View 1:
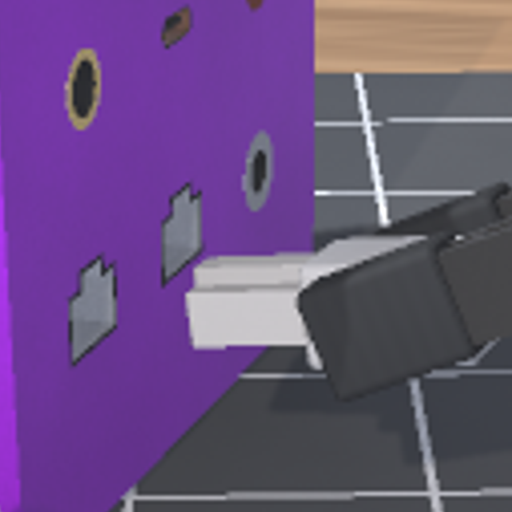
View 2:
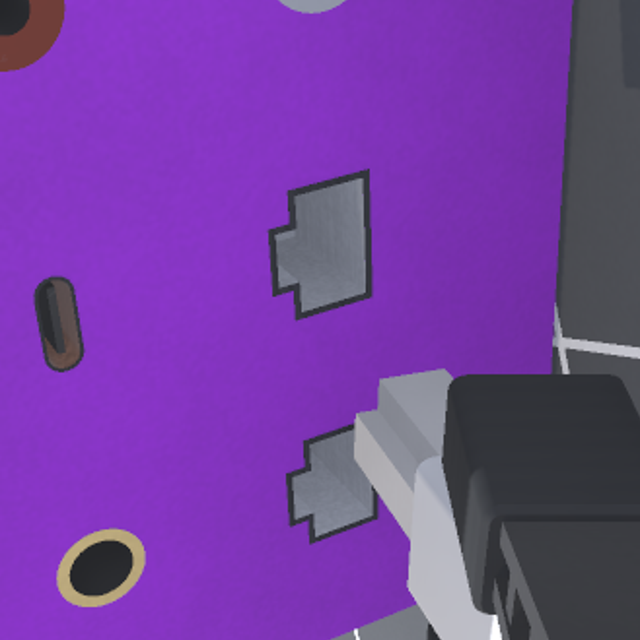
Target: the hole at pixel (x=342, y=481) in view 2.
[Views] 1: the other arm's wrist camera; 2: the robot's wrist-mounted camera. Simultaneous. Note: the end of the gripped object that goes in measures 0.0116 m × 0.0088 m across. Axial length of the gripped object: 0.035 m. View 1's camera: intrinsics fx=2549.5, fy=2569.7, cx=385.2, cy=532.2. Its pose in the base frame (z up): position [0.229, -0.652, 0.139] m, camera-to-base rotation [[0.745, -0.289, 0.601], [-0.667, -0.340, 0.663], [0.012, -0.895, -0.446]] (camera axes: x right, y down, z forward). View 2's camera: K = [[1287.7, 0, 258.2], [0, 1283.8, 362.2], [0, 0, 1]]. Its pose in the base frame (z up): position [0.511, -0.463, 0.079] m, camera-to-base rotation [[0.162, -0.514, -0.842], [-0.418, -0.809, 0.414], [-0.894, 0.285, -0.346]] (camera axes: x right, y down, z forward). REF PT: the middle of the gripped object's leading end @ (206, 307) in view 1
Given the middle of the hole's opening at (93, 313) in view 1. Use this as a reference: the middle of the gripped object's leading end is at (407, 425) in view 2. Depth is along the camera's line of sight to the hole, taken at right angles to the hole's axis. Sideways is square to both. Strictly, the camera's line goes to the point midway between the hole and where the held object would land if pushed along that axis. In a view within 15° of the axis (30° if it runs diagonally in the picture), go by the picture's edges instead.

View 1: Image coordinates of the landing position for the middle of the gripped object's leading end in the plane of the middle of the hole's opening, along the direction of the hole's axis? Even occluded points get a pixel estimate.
(133, 297)

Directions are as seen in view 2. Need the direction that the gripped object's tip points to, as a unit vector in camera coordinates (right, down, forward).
[-0.30, -0.47, 0.83]

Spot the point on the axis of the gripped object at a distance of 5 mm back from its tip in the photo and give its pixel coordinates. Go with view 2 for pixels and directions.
(429, 452)

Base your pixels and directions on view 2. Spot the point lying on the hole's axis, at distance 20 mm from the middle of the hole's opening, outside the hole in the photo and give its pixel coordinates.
(447, 590)

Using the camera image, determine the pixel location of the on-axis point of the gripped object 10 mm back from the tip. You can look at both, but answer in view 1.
(282, 304)

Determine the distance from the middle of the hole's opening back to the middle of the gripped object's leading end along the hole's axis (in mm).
10 mm

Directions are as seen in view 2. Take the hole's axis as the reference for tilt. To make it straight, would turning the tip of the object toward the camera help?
Yes

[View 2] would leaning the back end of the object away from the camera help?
yes

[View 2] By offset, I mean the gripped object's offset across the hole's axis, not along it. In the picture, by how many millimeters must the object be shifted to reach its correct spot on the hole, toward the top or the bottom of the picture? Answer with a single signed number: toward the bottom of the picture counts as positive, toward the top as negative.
+9 mm

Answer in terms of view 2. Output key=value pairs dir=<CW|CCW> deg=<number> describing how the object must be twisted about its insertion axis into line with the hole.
dir=CCW deg=4

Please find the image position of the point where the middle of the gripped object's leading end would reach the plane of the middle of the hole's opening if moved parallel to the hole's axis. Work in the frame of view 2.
(357, 380)

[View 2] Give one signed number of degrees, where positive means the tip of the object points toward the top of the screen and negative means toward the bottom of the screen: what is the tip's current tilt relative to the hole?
7

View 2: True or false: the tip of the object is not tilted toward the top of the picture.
False

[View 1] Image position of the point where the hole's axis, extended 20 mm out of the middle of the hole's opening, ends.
(251, 335)

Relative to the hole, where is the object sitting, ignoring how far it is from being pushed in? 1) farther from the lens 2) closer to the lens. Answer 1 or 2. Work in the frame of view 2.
2

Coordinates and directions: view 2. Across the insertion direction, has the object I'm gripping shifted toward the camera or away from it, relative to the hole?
It has shifted toward the camera.

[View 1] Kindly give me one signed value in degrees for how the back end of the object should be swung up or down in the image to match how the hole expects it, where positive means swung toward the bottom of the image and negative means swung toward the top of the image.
+8°

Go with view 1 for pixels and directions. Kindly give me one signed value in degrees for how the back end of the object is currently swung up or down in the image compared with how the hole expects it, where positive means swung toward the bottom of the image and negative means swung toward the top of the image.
-8°
